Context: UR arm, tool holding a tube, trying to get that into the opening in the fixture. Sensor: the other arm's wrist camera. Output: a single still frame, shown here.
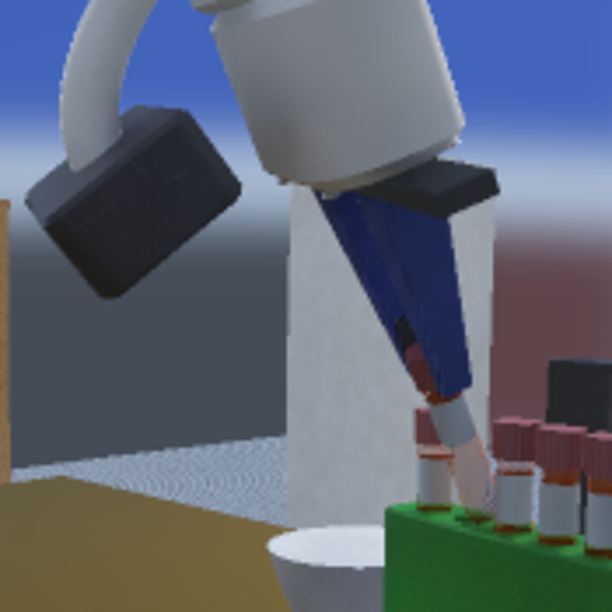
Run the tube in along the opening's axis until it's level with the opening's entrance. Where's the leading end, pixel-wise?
(485, 522)
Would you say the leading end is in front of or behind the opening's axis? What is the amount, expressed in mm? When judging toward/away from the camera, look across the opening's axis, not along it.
Can't tell exactly from this view: somewhere between 15 mm in front and 7 mm behind. I'd look again from closer, or from another side.
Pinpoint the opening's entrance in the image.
(472, 518)
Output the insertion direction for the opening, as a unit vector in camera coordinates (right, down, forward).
[-0.03, 0.98, 0.19]
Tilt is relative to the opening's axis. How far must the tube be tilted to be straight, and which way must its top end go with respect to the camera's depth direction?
22 degrees, top end away from the camera
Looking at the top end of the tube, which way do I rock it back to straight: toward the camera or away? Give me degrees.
Away from the camera, 22°
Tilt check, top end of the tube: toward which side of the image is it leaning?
Left
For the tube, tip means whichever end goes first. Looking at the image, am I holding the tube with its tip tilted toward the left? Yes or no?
No
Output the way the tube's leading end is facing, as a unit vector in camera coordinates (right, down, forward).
[0.28, 0.80, 0.52]
